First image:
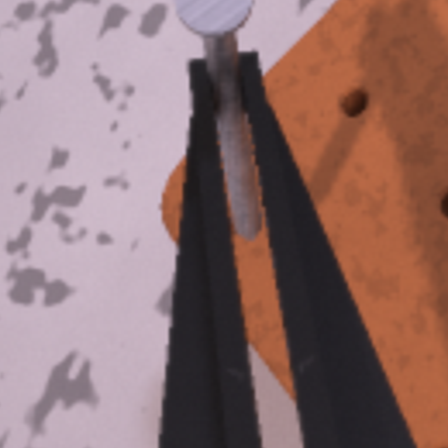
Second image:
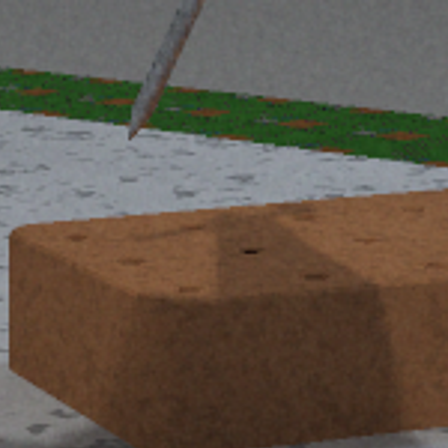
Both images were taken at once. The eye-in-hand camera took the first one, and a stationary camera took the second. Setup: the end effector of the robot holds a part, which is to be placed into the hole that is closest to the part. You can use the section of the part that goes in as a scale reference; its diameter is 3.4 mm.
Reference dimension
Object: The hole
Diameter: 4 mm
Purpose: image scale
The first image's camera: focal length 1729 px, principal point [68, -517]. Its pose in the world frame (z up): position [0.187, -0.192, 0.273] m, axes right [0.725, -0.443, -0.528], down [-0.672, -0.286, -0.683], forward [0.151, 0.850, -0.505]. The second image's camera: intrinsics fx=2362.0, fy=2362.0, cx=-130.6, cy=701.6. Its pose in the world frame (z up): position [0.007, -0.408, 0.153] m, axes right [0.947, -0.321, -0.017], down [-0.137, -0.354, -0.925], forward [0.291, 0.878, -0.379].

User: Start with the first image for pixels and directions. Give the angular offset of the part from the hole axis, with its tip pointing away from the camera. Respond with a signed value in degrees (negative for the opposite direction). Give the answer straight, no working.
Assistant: +22
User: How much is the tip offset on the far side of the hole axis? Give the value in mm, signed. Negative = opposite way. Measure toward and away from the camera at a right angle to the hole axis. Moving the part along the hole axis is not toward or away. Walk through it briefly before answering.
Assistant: The first image: tip at [250, 239], hole at [332, 331]
The second image: tip at [129, 140], hole at [130, 261]
Let g be the gap along the axis, d the offset away from the first image's camera, and s the offset downward in the first image
s ≈ -1.1 mm
In the first image it looks 13.7 mm out along the axis: 0.57 g + 0.82 d = 13.7
In the second image it looks 19.6 mm out along the axis: 0.98 g + 0.18 d - 0.1 s = 19.6
Solving: g = 19.3 mm, d = 3.3 mm
Final answer: +3.3
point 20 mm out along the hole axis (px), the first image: [258, 259]
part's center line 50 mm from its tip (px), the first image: [221, 54]
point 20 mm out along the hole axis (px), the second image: [133, 138]
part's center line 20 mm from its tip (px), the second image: [179, 29]
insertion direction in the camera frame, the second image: [0.02, 0.93, 0.38]
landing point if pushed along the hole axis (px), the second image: [126, 257]
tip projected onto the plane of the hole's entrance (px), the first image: [322, 309]
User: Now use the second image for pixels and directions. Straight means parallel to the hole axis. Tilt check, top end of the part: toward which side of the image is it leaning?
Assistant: Right
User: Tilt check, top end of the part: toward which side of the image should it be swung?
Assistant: Left
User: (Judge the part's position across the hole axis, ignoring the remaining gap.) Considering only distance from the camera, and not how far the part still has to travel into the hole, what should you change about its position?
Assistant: Move it closer to the camera
